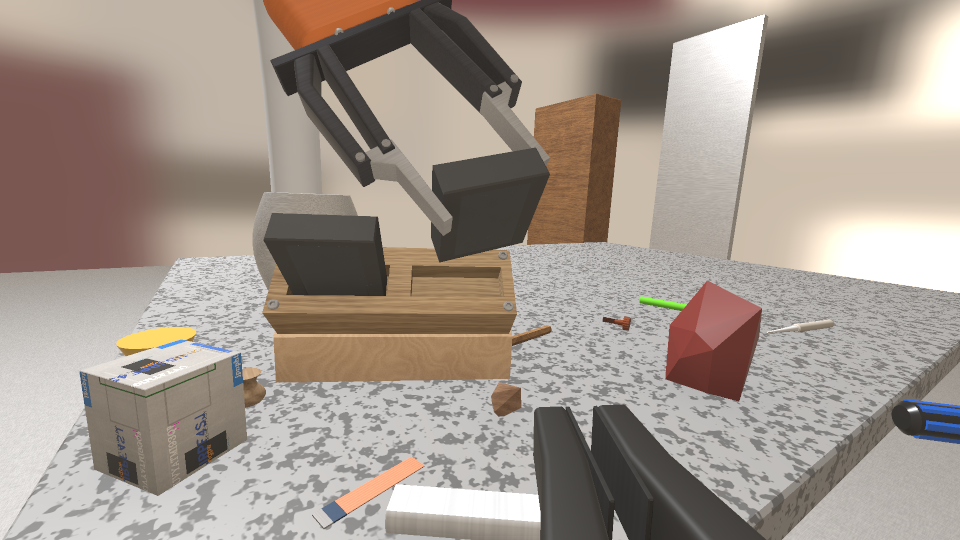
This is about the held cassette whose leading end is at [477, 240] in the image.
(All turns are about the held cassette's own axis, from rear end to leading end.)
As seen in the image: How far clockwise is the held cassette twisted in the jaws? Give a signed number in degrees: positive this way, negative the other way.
19
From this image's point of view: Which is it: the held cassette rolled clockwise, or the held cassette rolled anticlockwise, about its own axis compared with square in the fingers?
clockwise
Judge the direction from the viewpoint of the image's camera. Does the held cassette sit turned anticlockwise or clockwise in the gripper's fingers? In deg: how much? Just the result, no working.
19° clockwise
